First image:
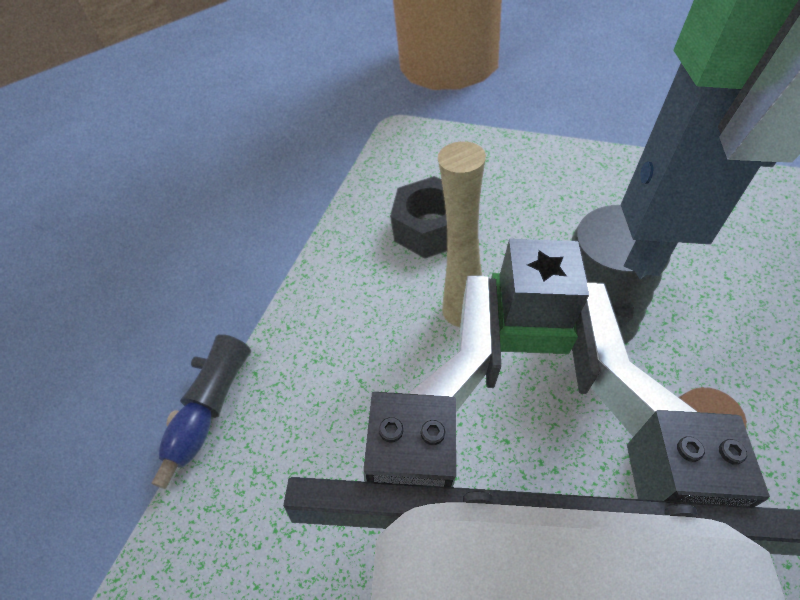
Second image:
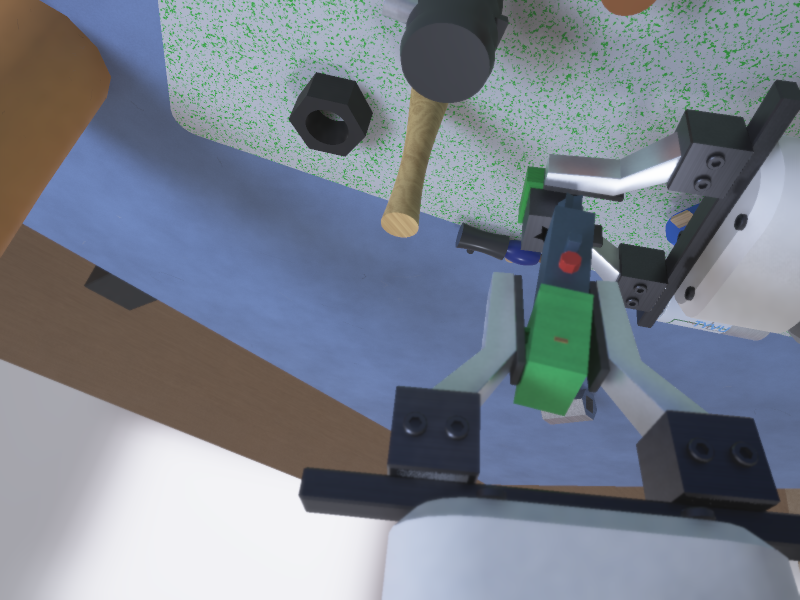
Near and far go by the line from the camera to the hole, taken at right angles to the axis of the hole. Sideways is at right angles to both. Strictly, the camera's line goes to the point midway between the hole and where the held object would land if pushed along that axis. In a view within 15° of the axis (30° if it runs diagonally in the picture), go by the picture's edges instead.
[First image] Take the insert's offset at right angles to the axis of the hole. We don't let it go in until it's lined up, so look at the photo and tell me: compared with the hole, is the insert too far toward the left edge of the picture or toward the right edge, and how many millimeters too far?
Toward the right edge, 18 mm
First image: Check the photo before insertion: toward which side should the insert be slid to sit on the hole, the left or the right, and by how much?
The left, 18 mm
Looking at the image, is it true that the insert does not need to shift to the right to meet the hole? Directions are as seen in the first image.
Yes
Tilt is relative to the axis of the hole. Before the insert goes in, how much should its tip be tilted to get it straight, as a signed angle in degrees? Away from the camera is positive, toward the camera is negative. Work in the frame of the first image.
+5°
